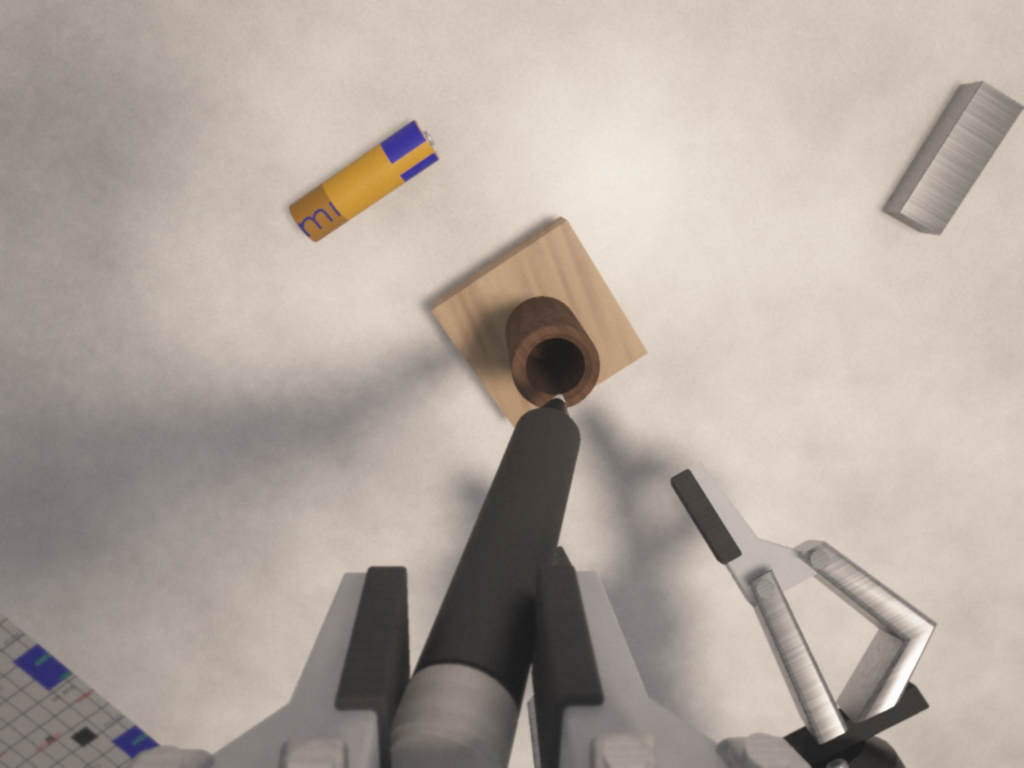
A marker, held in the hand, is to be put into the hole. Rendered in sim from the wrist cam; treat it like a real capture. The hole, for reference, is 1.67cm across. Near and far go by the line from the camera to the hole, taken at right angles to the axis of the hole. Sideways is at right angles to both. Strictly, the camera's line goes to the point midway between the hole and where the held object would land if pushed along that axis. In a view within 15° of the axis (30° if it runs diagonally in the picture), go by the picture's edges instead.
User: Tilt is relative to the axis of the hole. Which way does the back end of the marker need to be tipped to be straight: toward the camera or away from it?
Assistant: The back end needs to be tipped toward the camera.
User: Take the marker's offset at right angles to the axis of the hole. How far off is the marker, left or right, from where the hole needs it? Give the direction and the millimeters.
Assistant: 1.7 mm left
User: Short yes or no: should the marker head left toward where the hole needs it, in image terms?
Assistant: No
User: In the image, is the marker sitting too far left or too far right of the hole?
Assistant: Left
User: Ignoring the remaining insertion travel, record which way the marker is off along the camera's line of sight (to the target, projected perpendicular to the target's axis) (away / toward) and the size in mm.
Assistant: Away, 4.3 mm
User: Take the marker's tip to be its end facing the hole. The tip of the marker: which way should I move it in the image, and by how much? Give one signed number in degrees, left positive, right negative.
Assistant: 16°
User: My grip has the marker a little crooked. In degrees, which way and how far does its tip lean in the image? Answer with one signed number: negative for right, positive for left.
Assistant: -16°
